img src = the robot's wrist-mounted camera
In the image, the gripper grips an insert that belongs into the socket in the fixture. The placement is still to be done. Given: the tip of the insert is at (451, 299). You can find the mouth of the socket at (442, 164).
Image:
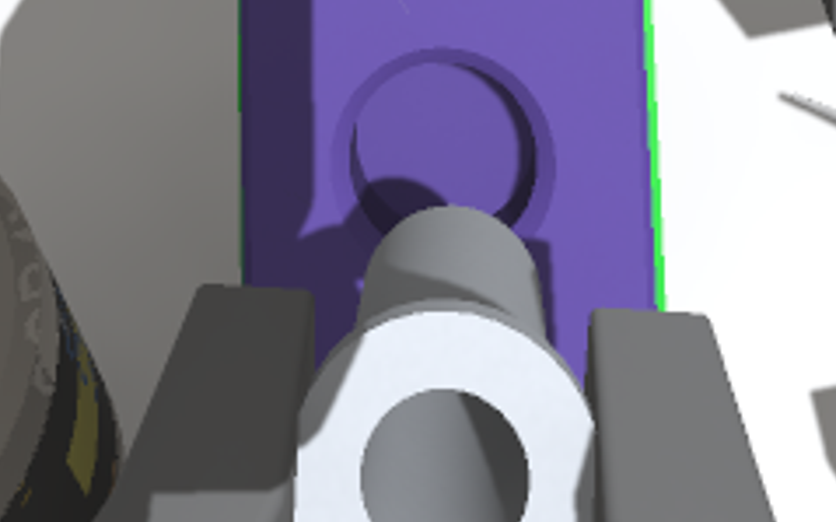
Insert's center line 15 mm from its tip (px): (448, 380)
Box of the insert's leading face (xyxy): [363, 206, 540, 394]
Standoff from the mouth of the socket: 23.1 mm
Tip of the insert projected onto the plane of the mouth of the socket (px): (455, 207)
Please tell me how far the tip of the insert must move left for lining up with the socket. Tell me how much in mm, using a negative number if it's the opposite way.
1.4
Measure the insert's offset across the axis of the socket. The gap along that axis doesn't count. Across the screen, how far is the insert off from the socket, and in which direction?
1.4 mm to the right
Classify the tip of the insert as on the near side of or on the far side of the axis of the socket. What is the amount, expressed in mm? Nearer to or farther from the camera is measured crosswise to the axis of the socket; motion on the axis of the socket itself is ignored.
Far side, 3.9 mm
